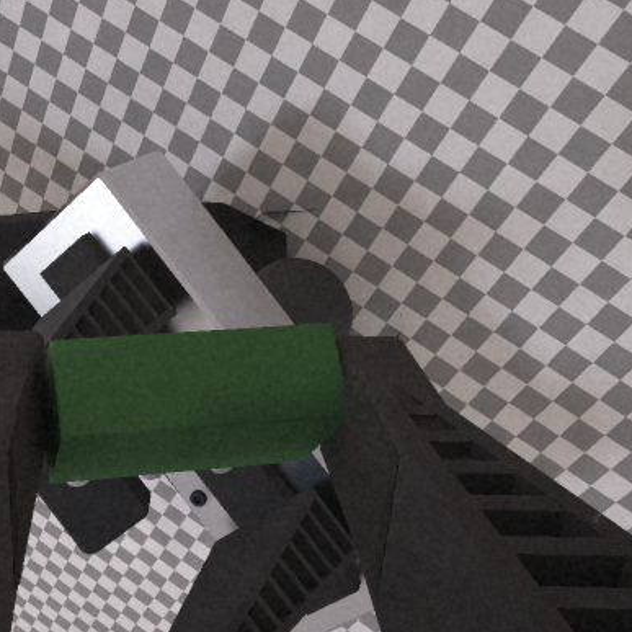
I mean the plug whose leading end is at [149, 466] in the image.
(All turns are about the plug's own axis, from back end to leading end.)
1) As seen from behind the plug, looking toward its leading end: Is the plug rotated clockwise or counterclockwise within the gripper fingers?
Counterclockwise
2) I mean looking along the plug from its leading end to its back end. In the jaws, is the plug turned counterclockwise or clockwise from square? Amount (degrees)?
Clockwise, 9°
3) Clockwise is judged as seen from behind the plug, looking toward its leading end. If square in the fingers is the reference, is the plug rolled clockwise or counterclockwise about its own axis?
Counterclockwise
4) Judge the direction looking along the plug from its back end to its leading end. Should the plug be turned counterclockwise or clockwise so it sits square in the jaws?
Clockwise
